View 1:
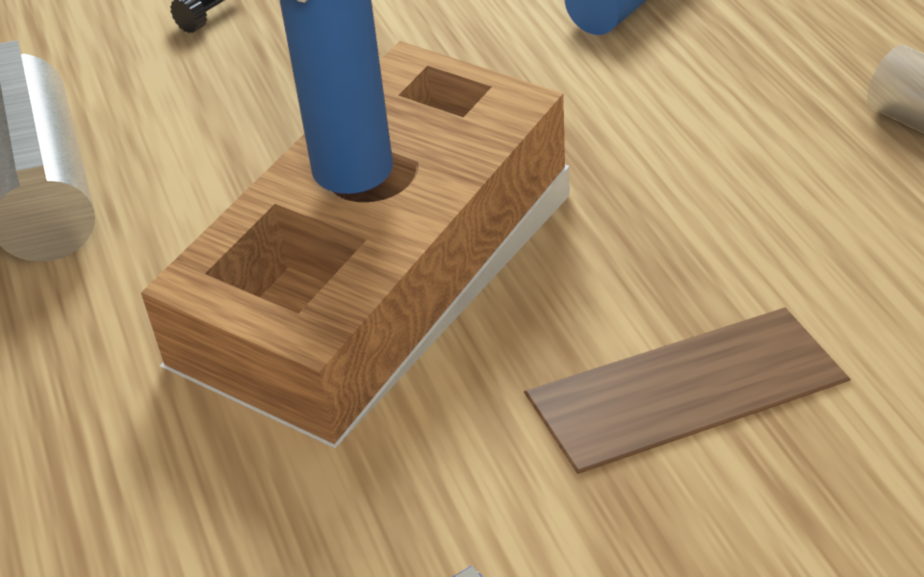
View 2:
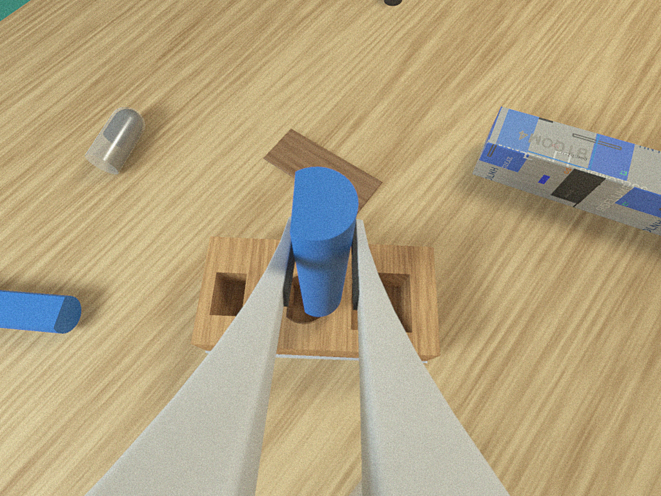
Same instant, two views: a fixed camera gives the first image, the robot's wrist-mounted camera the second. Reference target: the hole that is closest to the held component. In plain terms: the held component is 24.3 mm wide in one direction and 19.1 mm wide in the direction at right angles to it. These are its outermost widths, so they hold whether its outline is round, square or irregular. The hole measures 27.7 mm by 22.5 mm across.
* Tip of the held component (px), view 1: (352, 165)
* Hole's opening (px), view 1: (369, 169)
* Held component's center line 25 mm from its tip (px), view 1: (341, 99)
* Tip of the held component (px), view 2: (319, 294)
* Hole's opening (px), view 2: (305, 297)
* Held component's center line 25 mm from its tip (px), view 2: (318, 280)
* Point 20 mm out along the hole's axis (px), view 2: (303, 287)
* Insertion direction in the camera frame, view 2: [-0.02, 0.38, 0.93]
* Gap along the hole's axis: 7.5 mm
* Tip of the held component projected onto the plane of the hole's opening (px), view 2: (319, 298)
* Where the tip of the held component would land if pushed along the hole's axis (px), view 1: (355, 184)
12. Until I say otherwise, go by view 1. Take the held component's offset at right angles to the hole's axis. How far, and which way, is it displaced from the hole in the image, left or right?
5.0 mm left
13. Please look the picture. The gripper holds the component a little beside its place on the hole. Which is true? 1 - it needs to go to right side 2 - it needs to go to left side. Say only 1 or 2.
1
